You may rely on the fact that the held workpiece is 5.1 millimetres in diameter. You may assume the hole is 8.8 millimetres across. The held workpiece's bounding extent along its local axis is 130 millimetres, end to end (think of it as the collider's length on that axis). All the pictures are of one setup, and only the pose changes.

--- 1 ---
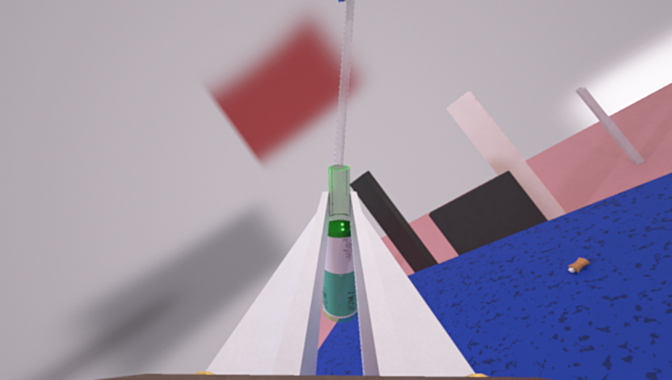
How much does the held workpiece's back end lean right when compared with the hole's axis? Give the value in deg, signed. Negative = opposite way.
+5
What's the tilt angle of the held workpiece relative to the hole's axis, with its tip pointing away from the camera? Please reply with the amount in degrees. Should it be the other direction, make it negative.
-20
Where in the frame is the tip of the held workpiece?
[338, 165]
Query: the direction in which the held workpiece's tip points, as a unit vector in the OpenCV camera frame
[-0.07, 1.00, -0.03]
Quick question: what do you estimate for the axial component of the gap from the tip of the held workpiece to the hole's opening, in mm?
1

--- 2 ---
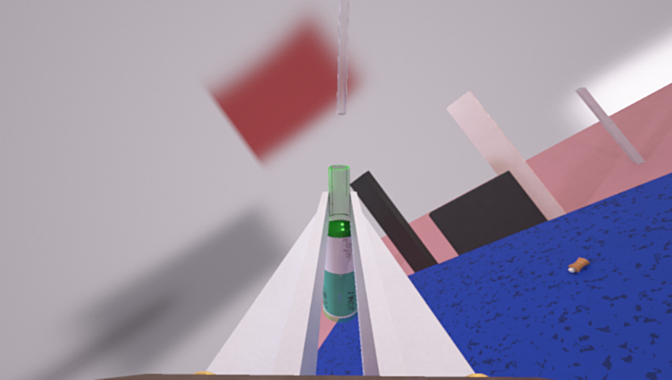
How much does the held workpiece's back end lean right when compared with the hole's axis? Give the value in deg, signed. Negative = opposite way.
+2
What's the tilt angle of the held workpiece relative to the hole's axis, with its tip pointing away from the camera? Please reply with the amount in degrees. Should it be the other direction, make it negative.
-14
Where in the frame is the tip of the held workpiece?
[341, 114]
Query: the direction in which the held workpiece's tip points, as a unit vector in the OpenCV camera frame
[-0.02, 1.00, 0.09]
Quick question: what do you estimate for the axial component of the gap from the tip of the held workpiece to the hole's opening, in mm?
29

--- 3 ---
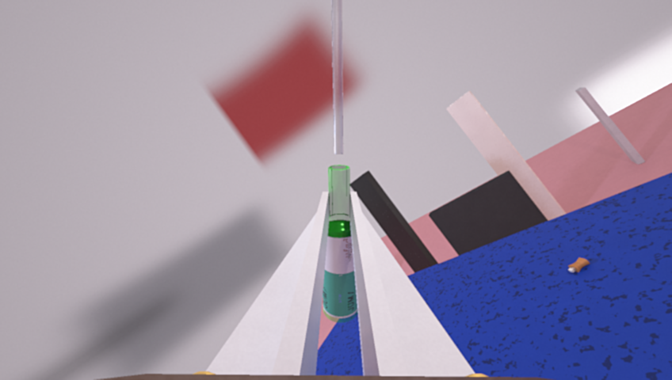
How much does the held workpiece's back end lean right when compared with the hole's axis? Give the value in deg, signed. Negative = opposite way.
0
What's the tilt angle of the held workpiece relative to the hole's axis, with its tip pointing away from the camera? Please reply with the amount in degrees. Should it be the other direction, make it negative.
0
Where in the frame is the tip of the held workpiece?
[338, 153]
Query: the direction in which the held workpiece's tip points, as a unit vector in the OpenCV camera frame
[0.02, 0.95, 0.32]
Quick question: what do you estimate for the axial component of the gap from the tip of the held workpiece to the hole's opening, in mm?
8

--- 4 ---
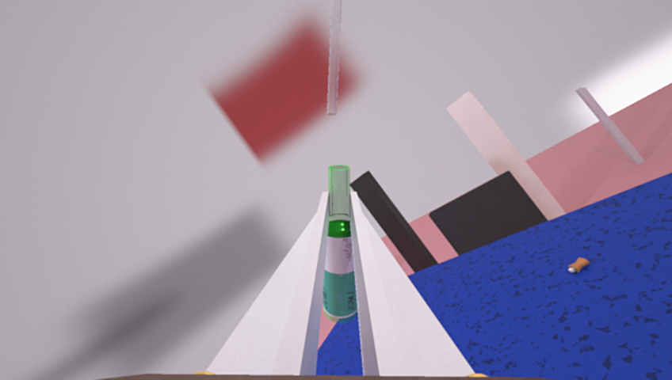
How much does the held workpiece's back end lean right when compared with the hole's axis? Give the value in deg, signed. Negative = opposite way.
+4
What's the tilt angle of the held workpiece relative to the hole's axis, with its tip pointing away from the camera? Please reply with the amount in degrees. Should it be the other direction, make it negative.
-14
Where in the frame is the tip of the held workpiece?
[331, 114]
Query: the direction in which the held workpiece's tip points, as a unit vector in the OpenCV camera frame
[-0.05, 1.00, 0.08]
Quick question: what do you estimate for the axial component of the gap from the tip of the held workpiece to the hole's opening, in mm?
29

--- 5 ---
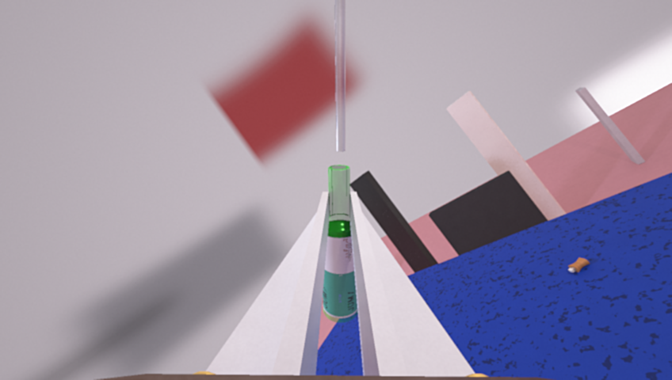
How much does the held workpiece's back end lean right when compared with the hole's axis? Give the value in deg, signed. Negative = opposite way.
0
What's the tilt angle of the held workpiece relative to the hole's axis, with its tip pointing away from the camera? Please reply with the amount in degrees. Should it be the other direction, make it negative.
0
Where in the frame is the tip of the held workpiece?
[340, 150]
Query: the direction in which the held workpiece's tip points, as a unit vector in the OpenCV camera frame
[0.01, 0.95, 0.32]
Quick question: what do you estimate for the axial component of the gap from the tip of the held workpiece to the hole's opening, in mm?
9

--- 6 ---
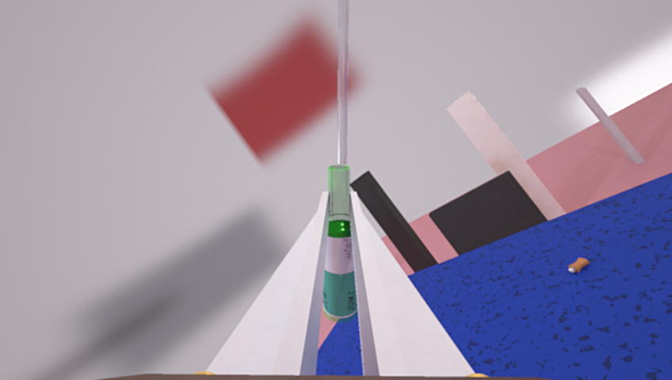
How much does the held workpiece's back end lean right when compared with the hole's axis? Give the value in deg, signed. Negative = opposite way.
+1
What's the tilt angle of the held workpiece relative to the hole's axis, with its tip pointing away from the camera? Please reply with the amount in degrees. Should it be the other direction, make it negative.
-4
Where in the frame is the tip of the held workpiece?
[342, 163]
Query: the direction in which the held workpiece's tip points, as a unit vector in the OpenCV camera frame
[0.00, 0.96, 0.26]
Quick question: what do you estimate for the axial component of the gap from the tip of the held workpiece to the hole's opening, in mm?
3

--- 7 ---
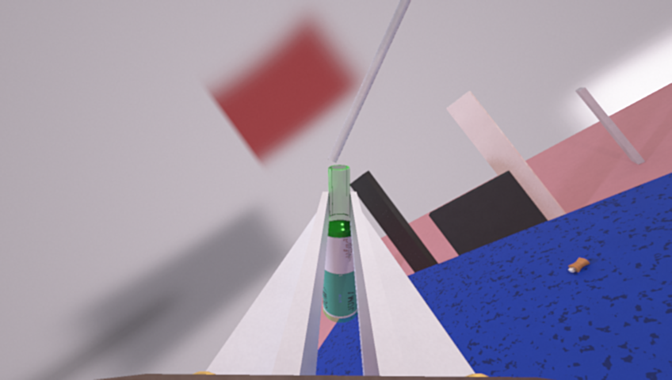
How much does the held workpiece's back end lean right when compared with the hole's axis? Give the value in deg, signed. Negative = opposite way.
+26
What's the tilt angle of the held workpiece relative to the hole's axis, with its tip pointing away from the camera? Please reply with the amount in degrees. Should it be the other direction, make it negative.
-7
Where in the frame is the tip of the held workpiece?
[332, 160]
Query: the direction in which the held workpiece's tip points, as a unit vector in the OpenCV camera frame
[-0.42, 0.89, 0.19]
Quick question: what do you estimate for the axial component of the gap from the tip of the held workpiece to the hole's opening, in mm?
4

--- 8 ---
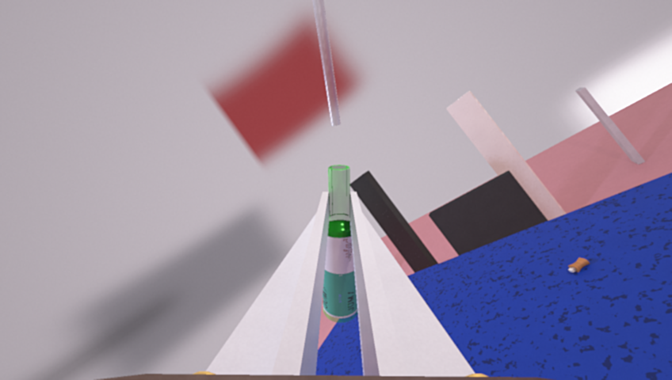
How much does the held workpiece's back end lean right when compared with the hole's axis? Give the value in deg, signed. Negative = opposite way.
-7
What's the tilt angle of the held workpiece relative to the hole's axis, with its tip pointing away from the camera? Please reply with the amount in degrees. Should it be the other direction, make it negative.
+3
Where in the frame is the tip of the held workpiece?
[336, 124]
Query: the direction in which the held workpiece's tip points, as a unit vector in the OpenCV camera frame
[0.15, 0.92, 0.37]
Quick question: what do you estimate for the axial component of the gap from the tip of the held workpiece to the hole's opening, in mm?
24
